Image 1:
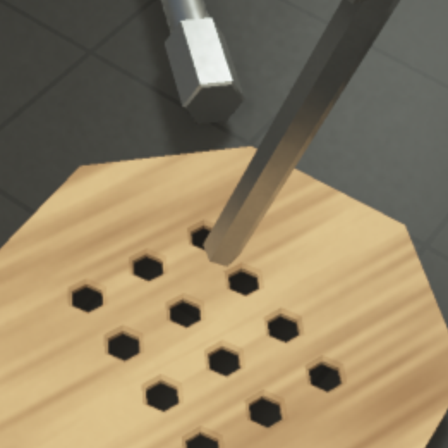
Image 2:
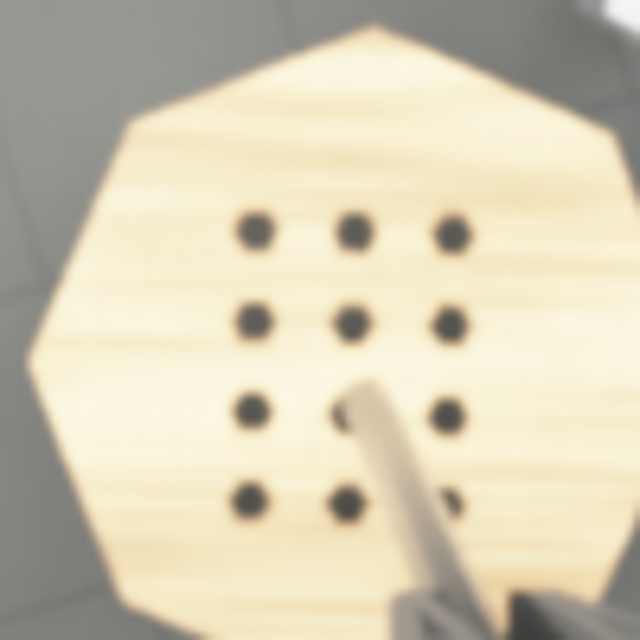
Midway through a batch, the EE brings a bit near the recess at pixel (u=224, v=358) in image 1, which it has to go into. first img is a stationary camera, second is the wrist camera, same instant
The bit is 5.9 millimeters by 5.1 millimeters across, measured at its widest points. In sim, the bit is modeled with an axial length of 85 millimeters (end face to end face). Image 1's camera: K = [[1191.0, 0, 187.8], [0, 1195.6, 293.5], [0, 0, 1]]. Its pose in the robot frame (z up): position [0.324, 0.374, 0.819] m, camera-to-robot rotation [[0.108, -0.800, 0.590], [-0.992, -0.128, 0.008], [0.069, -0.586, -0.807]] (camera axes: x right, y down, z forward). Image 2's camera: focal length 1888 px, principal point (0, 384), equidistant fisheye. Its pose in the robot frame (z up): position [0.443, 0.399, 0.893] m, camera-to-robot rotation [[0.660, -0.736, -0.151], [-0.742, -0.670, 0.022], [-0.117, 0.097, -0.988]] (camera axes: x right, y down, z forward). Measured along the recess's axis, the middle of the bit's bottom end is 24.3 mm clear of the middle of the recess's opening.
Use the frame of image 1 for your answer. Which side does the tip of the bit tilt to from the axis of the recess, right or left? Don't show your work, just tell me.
Left
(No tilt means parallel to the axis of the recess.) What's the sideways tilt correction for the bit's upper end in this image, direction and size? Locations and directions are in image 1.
Left, 12°
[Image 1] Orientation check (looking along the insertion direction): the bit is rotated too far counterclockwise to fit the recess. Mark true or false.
True
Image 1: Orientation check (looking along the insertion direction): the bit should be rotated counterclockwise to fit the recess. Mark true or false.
False
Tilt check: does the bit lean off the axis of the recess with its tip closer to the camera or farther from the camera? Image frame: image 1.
Farther
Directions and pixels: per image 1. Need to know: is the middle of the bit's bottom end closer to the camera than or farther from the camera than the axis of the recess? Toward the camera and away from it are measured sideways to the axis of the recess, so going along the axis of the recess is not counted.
Farther
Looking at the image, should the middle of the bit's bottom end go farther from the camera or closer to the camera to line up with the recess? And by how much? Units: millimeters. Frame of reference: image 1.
3.3 mm closer
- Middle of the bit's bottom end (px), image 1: (220, 251)
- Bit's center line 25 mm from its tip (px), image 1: (273, 163)
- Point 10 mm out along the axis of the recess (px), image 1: (230, 325)
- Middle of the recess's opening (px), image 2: (351, 415)
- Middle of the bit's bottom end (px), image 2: (364, 398)
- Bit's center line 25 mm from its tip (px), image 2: (400, 477)
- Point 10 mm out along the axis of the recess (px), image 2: (356, 424)
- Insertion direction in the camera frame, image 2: [0.12, -0.10, 0.99]
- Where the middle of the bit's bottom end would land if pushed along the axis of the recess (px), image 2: (350, 378)
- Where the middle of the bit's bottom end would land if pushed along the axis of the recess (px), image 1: (207, 339)
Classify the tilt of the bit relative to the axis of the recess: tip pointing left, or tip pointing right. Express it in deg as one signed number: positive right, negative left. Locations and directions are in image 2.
-5
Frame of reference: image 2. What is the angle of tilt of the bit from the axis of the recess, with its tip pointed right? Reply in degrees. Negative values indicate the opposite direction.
-5
